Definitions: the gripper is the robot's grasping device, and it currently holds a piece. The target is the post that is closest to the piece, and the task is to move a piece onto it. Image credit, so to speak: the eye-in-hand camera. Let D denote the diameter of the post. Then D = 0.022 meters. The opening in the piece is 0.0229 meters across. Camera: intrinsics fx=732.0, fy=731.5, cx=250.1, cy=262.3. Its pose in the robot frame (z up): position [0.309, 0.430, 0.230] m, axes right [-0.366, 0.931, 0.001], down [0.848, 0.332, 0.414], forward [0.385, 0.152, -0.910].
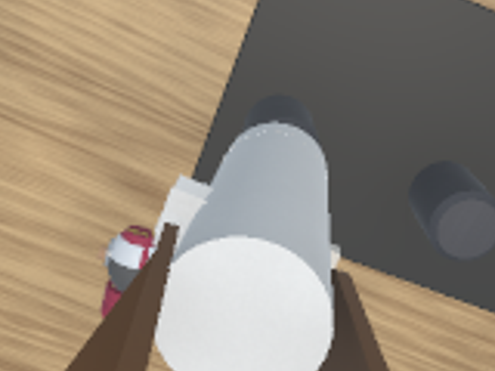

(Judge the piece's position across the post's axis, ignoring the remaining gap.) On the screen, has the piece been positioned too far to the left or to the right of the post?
It has been positioned too far to the left.

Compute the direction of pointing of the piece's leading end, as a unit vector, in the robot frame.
[0.02, 0.10, -0.99]

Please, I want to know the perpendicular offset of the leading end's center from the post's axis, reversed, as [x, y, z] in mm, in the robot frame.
[-0.3, 2.8, 0.0]

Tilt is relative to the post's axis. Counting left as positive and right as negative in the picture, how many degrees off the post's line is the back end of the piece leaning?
5°

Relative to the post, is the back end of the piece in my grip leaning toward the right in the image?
No

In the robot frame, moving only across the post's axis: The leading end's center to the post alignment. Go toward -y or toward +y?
+y

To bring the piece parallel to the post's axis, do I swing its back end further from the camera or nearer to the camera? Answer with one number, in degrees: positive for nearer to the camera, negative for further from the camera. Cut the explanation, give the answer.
-4

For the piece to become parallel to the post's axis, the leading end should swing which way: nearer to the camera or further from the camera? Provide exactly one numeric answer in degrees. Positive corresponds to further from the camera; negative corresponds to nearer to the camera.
-4

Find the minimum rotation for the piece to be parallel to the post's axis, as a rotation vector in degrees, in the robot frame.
[-6, 1, 0]
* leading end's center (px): [274, 174]
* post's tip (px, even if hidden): [282, 158]
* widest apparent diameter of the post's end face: 66 px
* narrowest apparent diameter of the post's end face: 63 px
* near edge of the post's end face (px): [278, 126]
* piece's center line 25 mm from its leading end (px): [268, 202]
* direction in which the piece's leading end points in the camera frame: [0.09, -0.36, 0.93]

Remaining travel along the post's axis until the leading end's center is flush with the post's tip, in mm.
Hard to tell from this far: probably 5 to 27 mm. A closer look would settle it.
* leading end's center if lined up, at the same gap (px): [285, 177]
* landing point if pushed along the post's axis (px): [272, 155]
